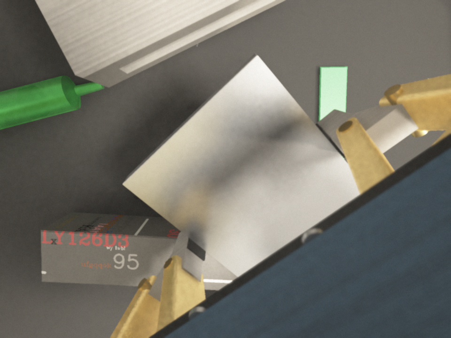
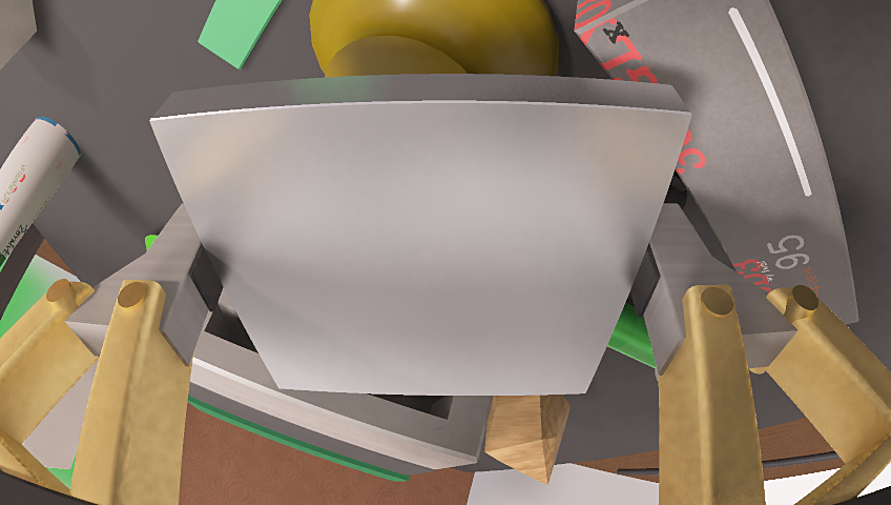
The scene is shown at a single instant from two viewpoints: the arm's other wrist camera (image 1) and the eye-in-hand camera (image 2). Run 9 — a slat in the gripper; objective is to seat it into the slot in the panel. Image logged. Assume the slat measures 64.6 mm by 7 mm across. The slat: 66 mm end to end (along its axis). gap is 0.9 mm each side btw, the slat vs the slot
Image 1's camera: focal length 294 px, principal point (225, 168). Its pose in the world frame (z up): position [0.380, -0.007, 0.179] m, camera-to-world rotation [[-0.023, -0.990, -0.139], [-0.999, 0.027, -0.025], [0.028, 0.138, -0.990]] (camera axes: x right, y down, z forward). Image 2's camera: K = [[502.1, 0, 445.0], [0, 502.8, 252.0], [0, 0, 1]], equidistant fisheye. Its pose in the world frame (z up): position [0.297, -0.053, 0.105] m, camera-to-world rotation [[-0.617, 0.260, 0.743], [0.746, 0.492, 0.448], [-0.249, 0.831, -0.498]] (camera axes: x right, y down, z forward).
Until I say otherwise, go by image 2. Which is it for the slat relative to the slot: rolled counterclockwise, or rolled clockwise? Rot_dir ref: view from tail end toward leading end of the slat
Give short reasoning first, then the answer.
Across its leading end, its midline runs from (282, 374) to (583, 379)
Matched to the slot, that would run from (290, 349) to (584, 407)
So it's rolled about 12° counterclockwise
Answer: counterclockwise
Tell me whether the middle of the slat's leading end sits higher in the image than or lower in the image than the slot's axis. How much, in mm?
8.2 mm lower
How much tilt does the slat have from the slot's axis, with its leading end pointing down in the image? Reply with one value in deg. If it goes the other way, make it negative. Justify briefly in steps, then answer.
Leading end at (430, 381)
50 mm back along its center line: (417, 193)
If it were straight, that would be at (527, 292)
The difference has a component of 100.6 px up in the image
At about 7.08 px/mm, that's 100.6 / 7.08 = 14.2 mm
Its tail end leans asin(14.2 / 50) = 16° that way, so its leading end points down in the image
Answer: 16
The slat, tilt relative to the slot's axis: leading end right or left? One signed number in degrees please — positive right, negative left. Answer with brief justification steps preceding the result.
Leading end at (430, 381)
50 mm back along its center line: (417, 193)
If it were straight, that would be at (527, 292)
The difference has a component of 100.2 px left
At about 7.72 px/mm, that's 100.2 / 7.72 = 13.0 mm
Its tail end leans asin(13.0 / 50) = 15° that way, so its leading end points right
Answer: 15
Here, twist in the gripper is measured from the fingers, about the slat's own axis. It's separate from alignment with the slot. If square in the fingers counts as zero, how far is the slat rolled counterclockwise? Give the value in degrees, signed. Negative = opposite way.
0
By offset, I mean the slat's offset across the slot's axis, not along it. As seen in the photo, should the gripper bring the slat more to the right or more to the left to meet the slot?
It should bring it more to the left.
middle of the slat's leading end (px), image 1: (184, 122)
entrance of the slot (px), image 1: (211, 27)
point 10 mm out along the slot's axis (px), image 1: (223, 55)
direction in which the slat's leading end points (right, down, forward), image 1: [-0.68, -0.66, -0.32]
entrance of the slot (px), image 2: (329, 362)
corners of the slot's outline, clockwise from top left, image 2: (217, 301), (455, 388), (447, 419), (204, 331)
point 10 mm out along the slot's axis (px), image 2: (330, 352)
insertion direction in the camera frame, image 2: [-0.26, 0.44, 0.86]
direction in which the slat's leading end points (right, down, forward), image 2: [0.01, 0.69, 0.73]
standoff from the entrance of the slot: 24.6 mm
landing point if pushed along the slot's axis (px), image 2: (408, 400)
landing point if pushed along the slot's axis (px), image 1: (150, 54)
